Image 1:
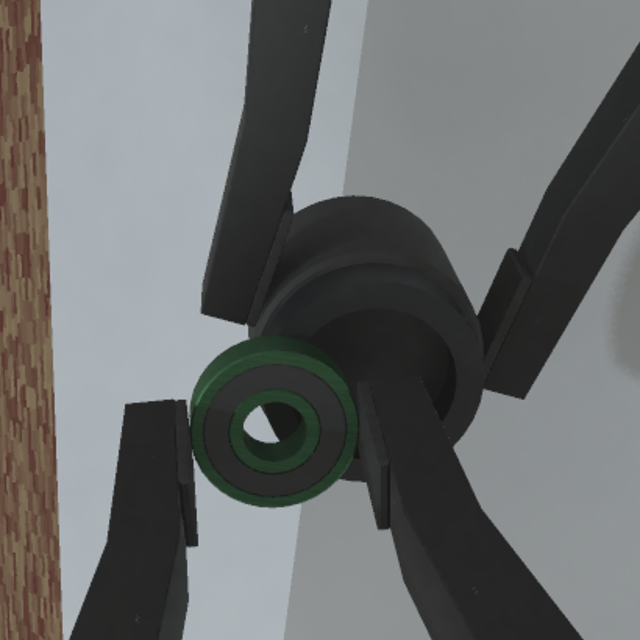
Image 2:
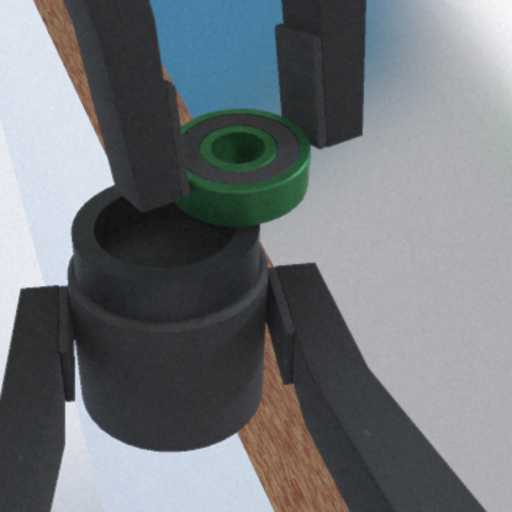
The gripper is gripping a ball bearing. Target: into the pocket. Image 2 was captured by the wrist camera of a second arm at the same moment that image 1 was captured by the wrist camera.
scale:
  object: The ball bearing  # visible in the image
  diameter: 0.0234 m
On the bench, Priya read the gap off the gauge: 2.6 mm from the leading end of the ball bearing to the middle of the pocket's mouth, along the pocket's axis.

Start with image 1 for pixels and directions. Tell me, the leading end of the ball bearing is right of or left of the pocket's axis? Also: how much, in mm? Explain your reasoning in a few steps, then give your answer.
Leading end at (271, 413), pocket at (372, 386)
Gap along the axis ≈ 2.6 mm
Pushed straight in, it lands at (270, 406)
Its miss has a component of 103.8 px left
Scale that way ≈ 7.06 px/mm
Offset = 103.8 / 7.06 = 14.7 mm
Final answer: Left, 14.7 mm

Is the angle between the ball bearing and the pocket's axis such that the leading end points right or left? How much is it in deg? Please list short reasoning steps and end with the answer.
Leading end at (271, 413)
10 mm back along its center line: (276, 440)
If it were straight, that would be at (273, 445)
The difference has a component of 3.4 px right
At about 7.43 px/mm, that's 3.4 / 7.43 = 0.5 mm
Its rear end leans asin(0.5 / 10) = 3° that way, so its leading end points left
Final answer: Left, 3°

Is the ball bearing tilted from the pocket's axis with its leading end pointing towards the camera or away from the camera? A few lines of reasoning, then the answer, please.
Leading end at (271, 413)
10 mm back along its center line: (276, 440)
If it were straight, that would be at (273, 445)
The difference has a component of 4.8 px towards the camera
At about 6.57 px/mm, that's 4.8 / 6.57 = 0.7 mm
Its rear end leans asin(0.7 / 10) = 4° that way, so its leading end points away from the camera
Final answer: Away
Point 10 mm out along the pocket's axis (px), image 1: (380, 416)
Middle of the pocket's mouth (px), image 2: (164, 224)
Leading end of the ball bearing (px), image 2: (237, 181)
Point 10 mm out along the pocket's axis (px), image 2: (162, 173)
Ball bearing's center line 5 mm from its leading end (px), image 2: (237, 157)
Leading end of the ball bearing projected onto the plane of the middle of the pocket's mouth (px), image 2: (236, 194)
